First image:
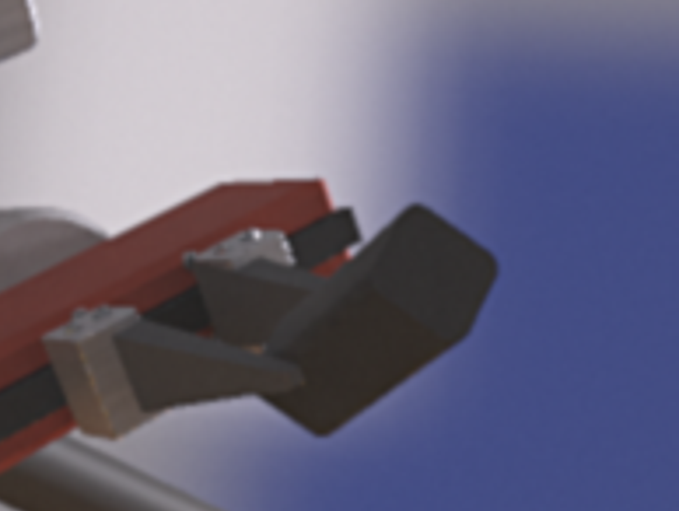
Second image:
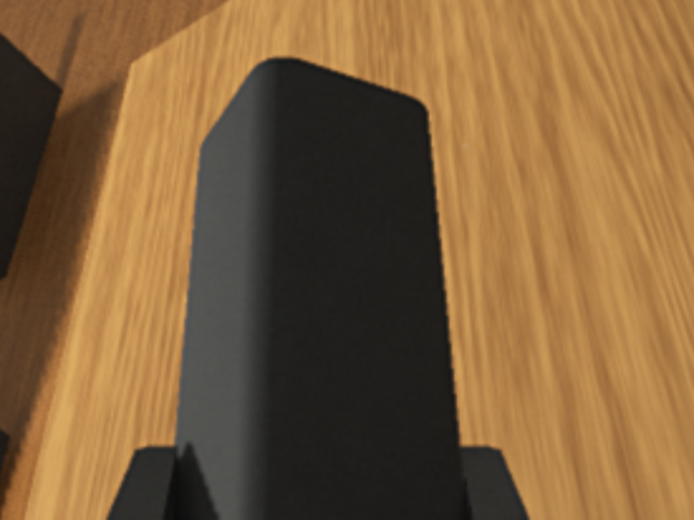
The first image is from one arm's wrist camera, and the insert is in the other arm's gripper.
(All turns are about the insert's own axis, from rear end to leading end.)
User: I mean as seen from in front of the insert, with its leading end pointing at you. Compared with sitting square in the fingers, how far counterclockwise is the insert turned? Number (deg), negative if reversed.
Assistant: 26
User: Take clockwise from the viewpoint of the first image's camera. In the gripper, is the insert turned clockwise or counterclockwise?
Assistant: Counterclockwise
